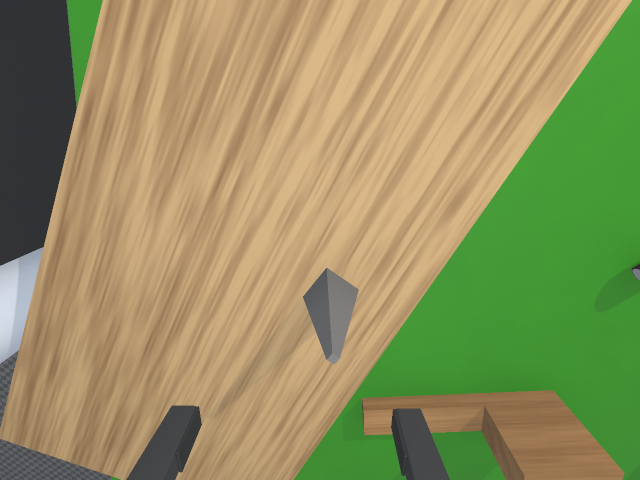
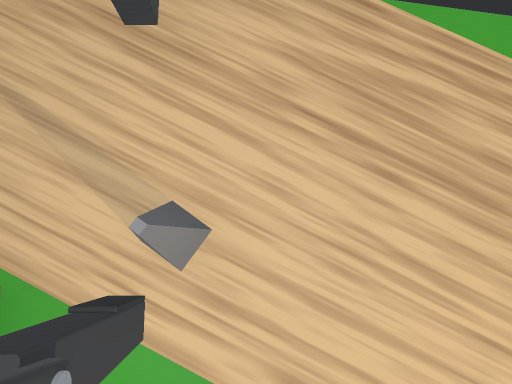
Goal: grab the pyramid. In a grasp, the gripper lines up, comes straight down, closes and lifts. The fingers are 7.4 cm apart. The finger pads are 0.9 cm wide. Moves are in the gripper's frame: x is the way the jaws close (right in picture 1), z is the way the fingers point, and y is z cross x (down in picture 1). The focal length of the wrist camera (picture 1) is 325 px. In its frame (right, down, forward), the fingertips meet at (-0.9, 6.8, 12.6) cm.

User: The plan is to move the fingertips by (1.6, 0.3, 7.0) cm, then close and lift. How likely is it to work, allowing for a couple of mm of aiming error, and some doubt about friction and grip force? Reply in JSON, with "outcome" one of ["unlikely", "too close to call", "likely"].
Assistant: {"outcome": "unlikely"}

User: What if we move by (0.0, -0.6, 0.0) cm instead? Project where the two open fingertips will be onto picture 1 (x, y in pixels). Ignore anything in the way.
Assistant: (198, 403) and (393, 406)

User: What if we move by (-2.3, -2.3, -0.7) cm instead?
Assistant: (117, 380) and (332, 382)

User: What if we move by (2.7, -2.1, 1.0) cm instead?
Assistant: (271, 355) and (460, 358)

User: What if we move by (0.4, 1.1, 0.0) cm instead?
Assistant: (214, 437) and (399, 439)

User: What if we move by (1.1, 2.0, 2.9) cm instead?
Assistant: (249, 396) and (399, 398)

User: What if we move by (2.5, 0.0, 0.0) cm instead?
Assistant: (264, 416) and (456, 418)

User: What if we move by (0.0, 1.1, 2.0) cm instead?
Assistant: (219, 395) and (381, 397)

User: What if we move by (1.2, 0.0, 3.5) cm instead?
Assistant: (251, 354) and (402, 356)
